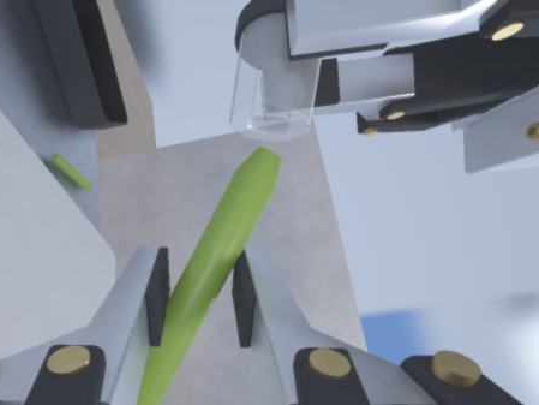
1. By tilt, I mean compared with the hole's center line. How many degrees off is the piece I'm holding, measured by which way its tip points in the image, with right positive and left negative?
20°
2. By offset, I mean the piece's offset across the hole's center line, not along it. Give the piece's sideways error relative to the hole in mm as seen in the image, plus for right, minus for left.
+1.1 mm
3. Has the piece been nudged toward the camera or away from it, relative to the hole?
Toward it
